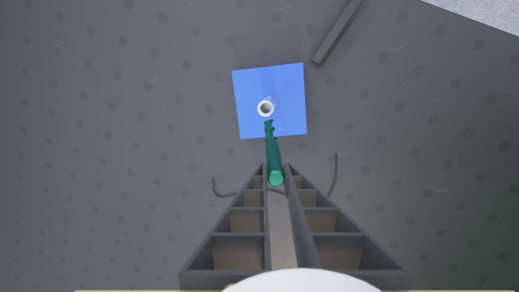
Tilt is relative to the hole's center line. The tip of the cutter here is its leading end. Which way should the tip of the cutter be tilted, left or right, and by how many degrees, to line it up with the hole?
Right, 7 degrees

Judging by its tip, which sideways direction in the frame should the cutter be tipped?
Right

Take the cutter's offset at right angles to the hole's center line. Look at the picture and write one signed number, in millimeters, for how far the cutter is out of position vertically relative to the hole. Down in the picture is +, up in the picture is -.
+13 mm

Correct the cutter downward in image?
No

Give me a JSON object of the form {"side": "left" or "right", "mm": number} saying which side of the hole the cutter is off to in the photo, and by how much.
{"side": "right", "mm": 4}

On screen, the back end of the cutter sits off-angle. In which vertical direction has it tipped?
Down

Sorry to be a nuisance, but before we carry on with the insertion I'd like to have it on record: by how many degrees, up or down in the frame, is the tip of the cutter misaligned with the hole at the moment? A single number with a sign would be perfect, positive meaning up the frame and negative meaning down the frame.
+6°

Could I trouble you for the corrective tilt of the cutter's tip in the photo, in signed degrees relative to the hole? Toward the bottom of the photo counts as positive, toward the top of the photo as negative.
+6°
